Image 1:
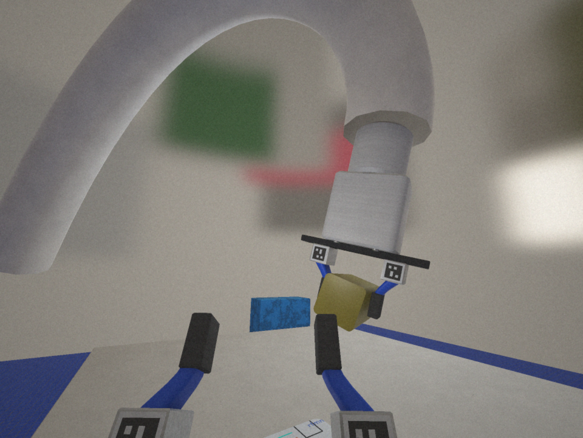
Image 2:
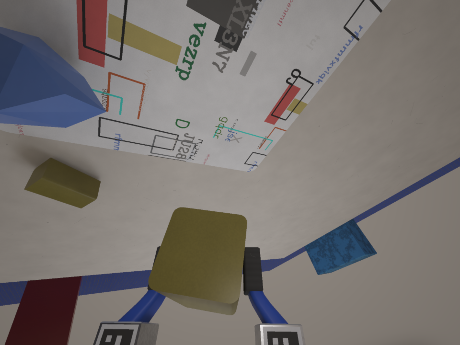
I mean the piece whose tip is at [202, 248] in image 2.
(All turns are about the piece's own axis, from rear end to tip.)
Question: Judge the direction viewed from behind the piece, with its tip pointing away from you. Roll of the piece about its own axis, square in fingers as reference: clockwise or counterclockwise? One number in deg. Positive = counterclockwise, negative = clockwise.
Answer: 7.9
